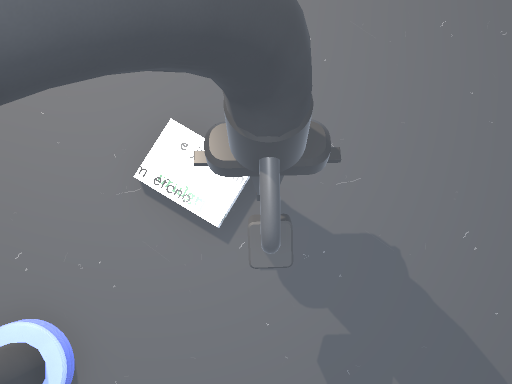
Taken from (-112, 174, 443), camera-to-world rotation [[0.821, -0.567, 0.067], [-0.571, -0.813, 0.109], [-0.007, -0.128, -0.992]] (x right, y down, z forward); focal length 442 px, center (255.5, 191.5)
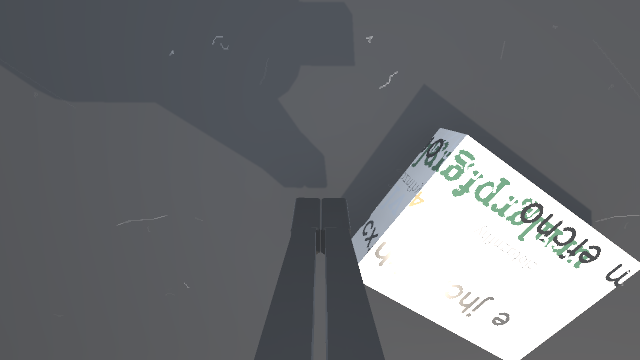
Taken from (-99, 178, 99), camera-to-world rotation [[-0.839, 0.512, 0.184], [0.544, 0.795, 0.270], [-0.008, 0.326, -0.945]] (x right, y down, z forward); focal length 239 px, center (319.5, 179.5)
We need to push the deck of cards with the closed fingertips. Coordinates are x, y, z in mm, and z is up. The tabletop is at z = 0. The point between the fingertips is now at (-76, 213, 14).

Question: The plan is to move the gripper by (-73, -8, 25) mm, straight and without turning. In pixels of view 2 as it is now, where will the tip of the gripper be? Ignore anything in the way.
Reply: (574, 75)

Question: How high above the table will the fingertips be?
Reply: 39 mm

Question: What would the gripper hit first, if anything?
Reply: Nothing
